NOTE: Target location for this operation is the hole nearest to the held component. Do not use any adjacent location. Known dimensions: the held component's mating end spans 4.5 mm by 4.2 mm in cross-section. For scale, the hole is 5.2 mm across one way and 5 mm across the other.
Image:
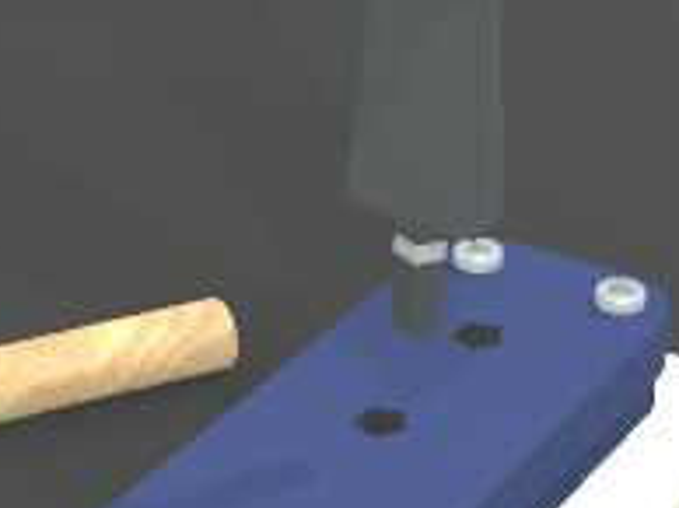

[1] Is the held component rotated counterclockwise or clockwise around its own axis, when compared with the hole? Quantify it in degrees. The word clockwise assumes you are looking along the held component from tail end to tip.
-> Hard to tell from this view: probably between 16° clockwise and 16° counterclockwise. I'd look again from closer, or from another side.
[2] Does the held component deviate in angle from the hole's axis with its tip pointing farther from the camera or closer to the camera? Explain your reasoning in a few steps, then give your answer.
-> Tip at (416, 329)
30 mm back along its center line: (434, 19)
If it were straight, that would be at (419, 9)
The difference has a component of 8.7 px closer to the camera
At about 4.91 px/mm, that's 8.7 / 4.91 = 1.8 mm
Its tail end leans asin(1.8 / 30) = 3° that way, so its tip points farther from the camera
Final answer: farther
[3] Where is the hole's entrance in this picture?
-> (381, 421)
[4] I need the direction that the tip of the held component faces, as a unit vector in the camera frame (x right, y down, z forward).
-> [-0.07, 0.80, 0.59]
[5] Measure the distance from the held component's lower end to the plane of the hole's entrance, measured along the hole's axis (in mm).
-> 10.5 mm
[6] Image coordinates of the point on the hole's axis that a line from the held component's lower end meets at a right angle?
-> (381, 321)
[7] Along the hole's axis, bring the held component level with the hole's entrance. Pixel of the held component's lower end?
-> (416, 430)
